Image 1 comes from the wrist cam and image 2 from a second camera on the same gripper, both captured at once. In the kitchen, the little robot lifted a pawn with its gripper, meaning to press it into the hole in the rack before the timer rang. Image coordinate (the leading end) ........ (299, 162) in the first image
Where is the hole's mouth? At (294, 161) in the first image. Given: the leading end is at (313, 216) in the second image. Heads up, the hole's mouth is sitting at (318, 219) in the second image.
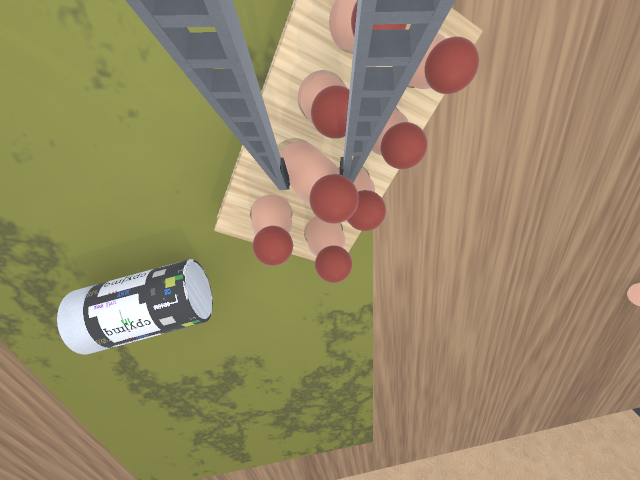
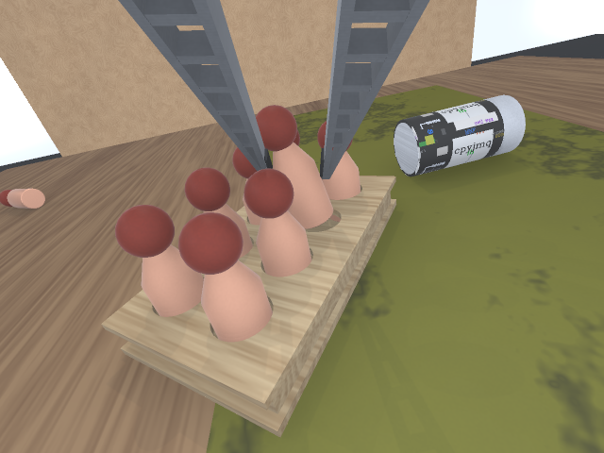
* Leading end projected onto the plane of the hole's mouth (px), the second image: (314, 220)
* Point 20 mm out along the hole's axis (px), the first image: (299, 179)
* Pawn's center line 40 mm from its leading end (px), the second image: (274, 126)
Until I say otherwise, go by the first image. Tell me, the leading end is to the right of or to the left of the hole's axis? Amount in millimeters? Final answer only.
Right, 1.7 mm
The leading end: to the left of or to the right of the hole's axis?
Right
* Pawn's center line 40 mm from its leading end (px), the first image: (334, 199)
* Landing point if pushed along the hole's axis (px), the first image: (298, 160)
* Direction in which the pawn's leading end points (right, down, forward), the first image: [-0.33, -0.50, 0.80]
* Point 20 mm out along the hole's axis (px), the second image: (310, 175)
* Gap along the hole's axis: 1.7 mm
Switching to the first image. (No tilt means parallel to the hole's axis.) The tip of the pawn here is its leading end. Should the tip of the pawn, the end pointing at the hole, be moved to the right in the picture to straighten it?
Yes
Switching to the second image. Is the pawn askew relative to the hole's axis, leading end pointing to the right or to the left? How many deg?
Right, 10.9°
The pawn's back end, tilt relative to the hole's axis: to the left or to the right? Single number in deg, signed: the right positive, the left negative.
-10.9
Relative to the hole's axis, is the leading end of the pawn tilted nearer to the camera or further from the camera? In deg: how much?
Further, 0.3°
